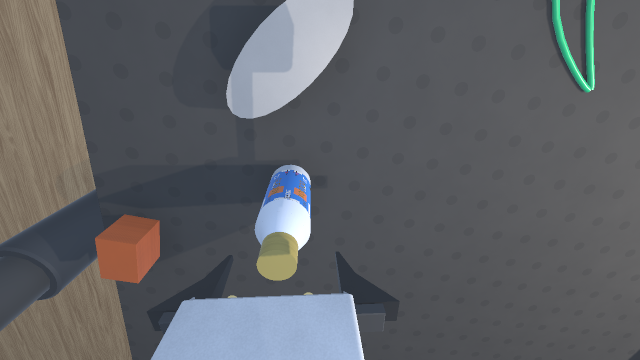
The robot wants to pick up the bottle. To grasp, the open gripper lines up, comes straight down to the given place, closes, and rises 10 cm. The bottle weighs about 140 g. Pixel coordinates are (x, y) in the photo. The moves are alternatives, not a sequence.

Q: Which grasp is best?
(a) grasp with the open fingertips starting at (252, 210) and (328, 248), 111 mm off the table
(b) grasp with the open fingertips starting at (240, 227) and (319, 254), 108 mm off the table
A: (b)

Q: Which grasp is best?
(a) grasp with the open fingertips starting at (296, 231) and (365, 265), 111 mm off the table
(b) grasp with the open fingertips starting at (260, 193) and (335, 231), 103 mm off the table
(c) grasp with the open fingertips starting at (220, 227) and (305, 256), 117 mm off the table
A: (c)

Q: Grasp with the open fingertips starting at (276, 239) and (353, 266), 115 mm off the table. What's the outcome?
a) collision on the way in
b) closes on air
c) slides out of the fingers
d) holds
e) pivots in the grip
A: a

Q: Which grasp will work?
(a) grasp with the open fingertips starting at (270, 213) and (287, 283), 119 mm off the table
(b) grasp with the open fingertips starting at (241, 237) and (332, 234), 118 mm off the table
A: (a)

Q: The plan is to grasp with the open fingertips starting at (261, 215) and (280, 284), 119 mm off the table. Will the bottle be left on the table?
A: No.

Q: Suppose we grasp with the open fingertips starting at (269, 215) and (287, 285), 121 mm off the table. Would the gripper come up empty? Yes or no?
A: No

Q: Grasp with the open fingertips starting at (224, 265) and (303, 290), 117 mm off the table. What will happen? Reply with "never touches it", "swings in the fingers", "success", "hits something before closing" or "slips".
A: never touches it

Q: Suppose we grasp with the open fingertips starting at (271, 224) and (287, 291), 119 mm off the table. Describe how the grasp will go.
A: It's held firmly, and lifts cleanly.
